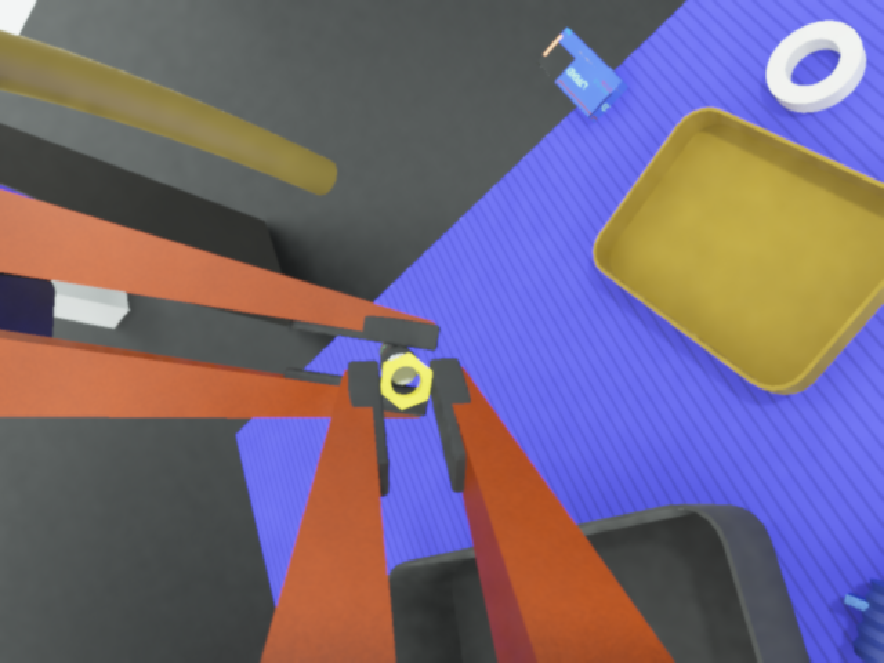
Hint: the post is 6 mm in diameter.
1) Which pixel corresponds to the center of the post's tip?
(402, 370)
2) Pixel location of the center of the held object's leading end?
(404, 379)
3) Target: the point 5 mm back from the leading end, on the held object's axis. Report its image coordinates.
(406, 381)
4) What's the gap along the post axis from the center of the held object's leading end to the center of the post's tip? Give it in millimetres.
Hard to tell when looking along the axis: roughly 0 to 11 mm. A look from the side would settle it.
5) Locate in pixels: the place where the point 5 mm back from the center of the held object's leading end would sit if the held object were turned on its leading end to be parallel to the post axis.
(405, 381)
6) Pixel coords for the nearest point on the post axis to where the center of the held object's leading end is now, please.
(402, 370)
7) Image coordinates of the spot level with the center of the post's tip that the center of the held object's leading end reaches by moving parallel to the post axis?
(404, 379)
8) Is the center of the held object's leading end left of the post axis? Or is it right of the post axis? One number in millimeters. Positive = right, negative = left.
0
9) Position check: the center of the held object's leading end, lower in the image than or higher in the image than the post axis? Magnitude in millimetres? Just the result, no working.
2 mm lower
